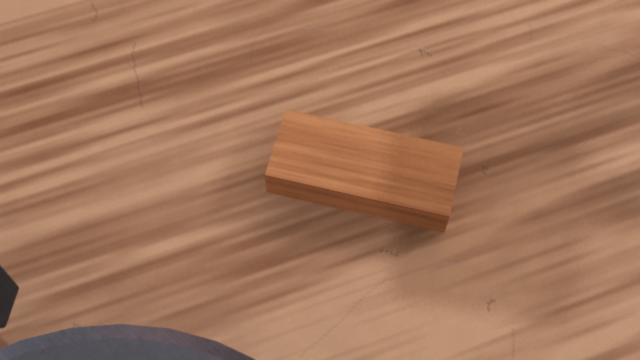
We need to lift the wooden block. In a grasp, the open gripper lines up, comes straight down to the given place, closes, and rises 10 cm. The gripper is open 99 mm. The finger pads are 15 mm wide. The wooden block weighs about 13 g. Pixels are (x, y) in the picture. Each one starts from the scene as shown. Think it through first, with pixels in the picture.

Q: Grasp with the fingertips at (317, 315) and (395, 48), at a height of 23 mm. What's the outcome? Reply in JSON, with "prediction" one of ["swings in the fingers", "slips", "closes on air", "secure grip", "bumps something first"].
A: Way in: clear.
Between the pads: nothing. They close 10 mm short of it.
Answer: {"prediction": "closes on air"}

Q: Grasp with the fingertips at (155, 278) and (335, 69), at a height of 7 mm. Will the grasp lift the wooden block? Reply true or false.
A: Way in: clear.
The fingers overlap it by 7 mm from their tips.
They meet a corner or a slope.
That's too steep for friction to hold.
Answer: false

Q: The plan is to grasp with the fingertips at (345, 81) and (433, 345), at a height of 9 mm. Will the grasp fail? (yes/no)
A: Way in: clear.
The fingers overlap it by 4 mm from their tips.
Width at the pads: 33 mm
Once gripped, the pads press on it head-on.
Weight: about 13 g
Center of mass: (364, 170), 4 mm horizontally from the middle of where it's gripped
The pads can hold that.
Answer: no

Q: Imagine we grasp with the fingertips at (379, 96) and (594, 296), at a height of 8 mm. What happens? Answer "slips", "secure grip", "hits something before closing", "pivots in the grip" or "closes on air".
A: Way in: clear.
The fingers overlap it by 6 mm from their tips.
They meet a corner or a slope.
That's too steep for friction to hold.
Answer: slips
